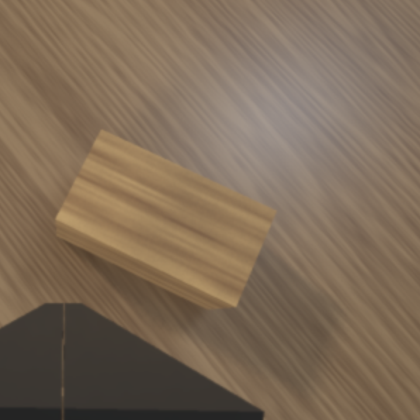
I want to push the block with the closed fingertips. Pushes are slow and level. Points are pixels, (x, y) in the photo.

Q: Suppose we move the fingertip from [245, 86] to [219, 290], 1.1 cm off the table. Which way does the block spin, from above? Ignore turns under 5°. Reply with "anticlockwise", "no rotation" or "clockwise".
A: clockwise

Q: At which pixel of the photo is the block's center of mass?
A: [157, 224]

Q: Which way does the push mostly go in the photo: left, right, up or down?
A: down
